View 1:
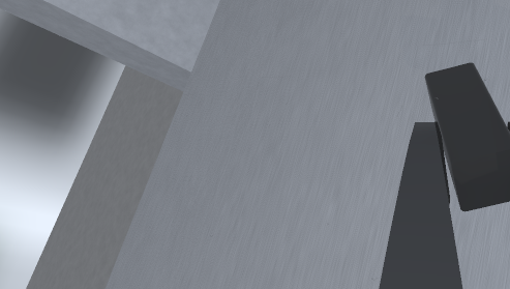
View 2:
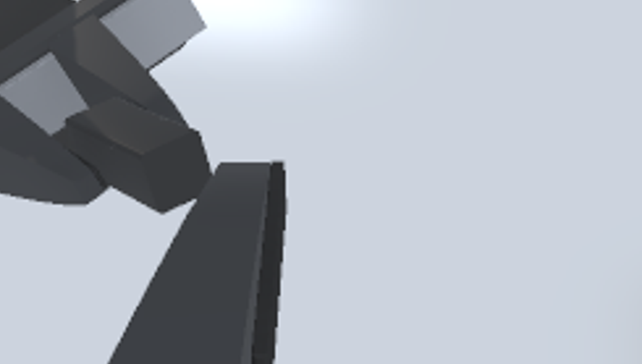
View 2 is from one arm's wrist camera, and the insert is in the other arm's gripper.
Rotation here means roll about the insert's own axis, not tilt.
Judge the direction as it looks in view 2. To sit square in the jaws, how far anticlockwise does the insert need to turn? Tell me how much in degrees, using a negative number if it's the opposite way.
14
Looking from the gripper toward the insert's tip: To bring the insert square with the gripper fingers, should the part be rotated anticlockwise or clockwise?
clockwise
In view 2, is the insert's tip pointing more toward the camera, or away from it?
toward
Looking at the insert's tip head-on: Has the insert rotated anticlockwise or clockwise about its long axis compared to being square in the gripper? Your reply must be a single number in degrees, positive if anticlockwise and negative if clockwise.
-14
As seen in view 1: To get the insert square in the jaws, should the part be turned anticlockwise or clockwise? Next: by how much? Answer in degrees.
14° clockwise
